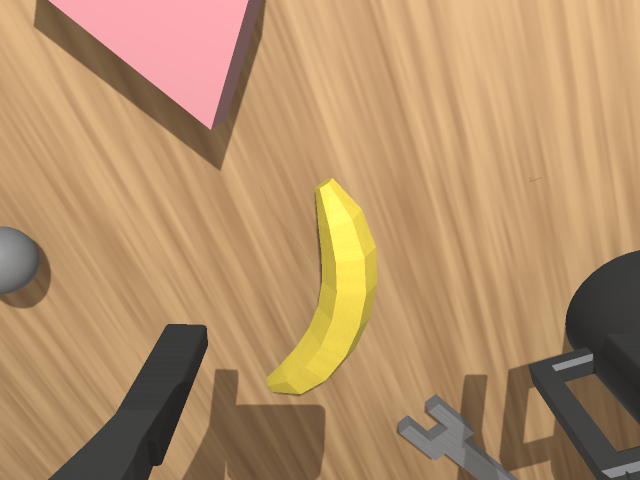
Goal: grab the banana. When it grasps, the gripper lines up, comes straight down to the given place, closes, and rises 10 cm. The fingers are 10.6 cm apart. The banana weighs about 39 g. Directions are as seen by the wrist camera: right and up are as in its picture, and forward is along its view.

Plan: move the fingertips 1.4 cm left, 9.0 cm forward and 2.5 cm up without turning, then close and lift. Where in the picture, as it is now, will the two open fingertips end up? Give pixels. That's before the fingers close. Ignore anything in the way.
(227, 241) and (452, 246)

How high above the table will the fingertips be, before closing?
0.4 cm

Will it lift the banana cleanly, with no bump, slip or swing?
Yes.

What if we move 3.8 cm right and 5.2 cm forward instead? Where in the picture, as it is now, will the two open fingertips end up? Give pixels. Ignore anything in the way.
(341, 306) and (615, 312)

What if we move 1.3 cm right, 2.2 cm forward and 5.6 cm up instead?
(265, 142) and (597, 151)

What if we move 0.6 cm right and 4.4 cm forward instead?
(253, 309) and (541, 316)

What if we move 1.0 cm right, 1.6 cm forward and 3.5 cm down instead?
(254, 439) and (600, 445)
